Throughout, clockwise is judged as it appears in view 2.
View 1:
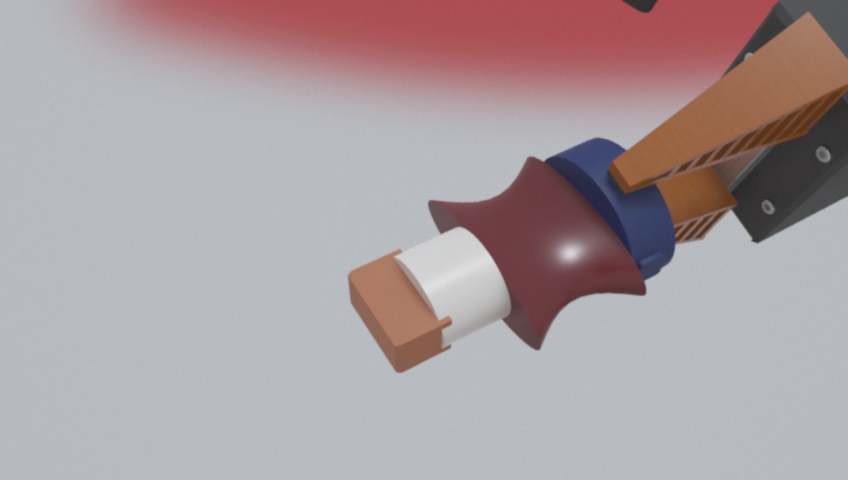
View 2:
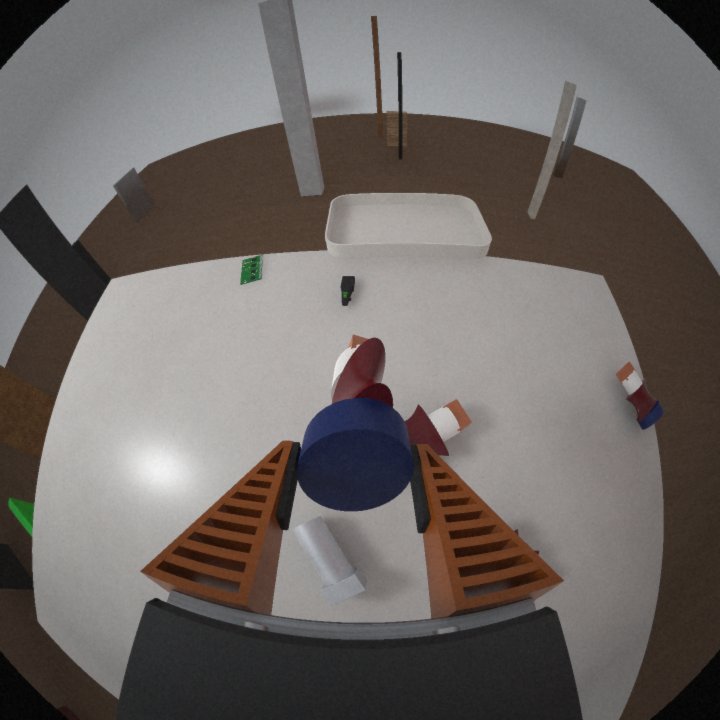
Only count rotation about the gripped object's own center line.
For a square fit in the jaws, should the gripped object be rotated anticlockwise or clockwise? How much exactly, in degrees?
anticlockwise, 16°
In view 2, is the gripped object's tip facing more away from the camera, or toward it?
away
